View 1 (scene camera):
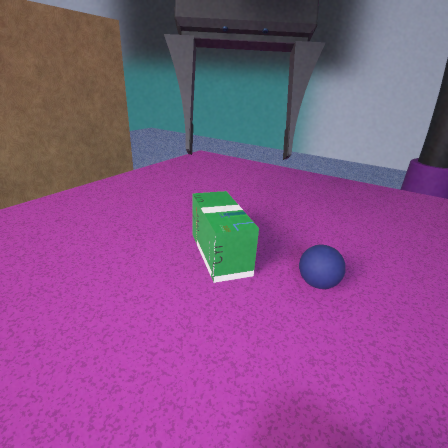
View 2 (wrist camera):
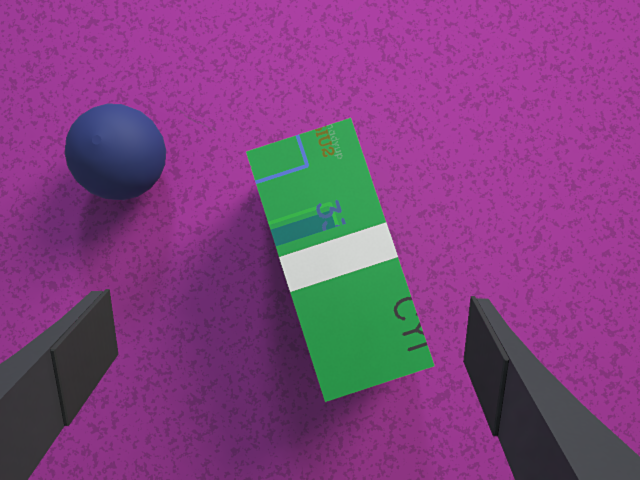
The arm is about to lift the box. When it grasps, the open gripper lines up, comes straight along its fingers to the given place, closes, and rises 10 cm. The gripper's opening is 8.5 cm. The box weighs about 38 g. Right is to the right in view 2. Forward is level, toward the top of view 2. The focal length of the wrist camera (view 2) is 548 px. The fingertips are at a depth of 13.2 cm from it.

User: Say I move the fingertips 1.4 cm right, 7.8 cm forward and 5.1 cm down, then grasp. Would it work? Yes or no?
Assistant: No

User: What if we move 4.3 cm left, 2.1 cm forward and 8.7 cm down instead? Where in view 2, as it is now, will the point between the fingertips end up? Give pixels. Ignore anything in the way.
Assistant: [200, 257]

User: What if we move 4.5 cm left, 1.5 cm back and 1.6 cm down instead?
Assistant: [127, 376]

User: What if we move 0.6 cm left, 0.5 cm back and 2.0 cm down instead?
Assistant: [274, 337]

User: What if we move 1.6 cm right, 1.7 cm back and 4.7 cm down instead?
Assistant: [348, 369]

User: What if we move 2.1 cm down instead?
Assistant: [295, 320]

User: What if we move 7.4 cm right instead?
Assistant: [601, 326]

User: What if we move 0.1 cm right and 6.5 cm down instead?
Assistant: [305, 313]

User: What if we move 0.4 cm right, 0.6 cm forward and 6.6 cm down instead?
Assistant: [313, 295]
